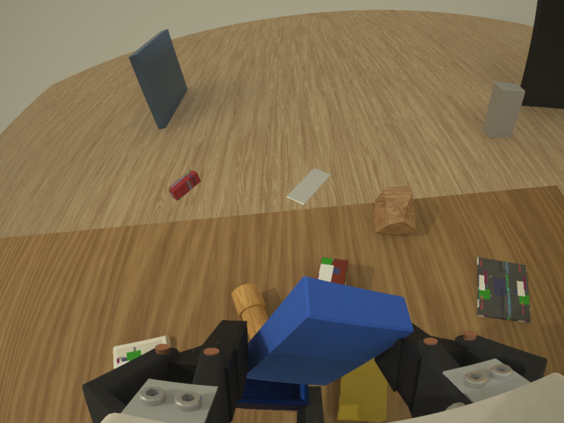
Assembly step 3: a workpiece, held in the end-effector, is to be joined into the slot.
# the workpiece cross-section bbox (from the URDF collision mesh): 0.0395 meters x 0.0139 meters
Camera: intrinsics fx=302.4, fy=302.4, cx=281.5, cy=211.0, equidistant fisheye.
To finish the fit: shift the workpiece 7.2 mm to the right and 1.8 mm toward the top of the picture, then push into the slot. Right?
No. That move goes the wrong way. Tilt the workpiece's tail end 14° to the left and 4° toward the bottom of the picture, pivoting on its tip. Move the workpiece 7.2 mm to the left and 1.8 mm toward the top of the picture. Then guide it straight in.
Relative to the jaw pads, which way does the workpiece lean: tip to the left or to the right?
left
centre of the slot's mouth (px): [261, 380]
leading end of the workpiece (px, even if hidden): [285, 368]
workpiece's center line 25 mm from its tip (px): [311, 349]
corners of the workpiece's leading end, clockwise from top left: [244, 350], [321, 360], [323, 384], [243, 376]
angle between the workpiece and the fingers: 53°
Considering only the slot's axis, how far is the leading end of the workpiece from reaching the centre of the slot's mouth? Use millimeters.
Unclear from nearly end-on: about 19 to 37 mm. A look from the side would settle it.
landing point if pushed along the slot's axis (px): [274, 384]
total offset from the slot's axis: 7.4 mm
